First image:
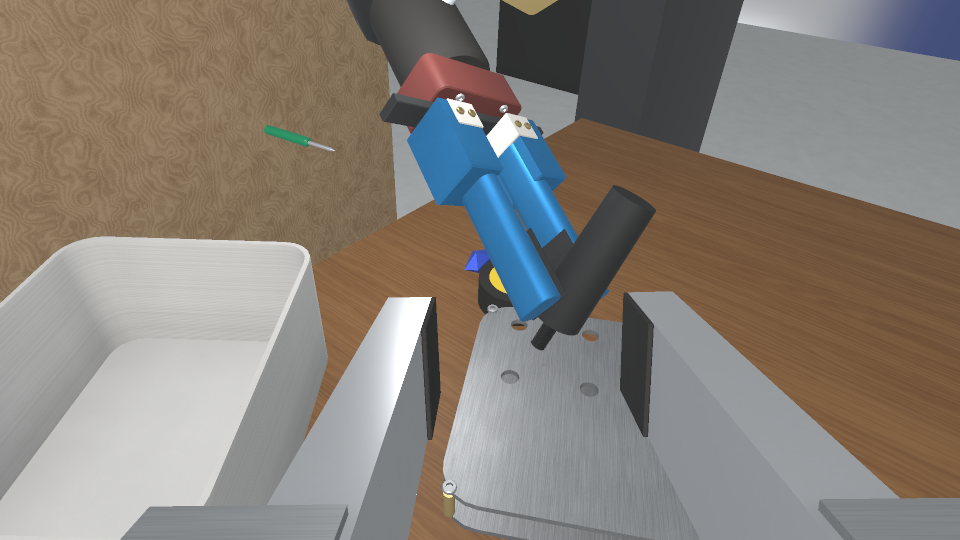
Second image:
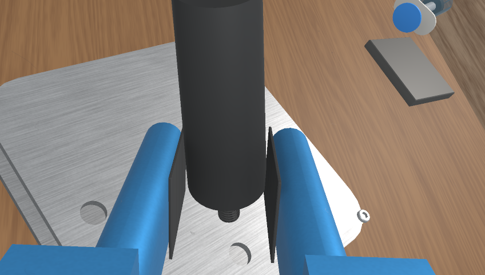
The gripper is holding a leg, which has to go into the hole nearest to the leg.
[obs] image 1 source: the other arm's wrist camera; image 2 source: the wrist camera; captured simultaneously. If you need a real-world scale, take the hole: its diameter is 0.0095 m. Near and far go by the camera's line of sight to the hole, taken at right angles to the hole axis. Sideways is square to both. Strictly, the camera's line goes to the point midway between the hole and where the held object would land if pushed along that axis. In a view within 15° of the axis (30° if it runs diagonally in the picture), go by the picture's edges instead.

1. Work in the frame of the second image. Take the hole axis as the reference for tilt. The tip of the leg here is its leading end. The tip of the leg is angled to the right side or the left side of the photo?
It is angled to the right side.
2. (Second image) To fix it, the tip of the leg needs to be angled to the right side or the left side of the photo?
It needs to be angled to the left side.
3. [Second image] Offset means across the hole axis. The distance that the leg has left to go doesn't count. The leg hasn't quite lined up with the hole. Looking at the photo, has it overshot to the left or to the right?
It has overshot to the left.
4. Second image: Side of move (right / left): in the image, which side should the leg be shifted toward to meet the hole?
Right
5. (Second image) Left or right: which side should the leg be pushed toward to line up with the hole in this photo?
right
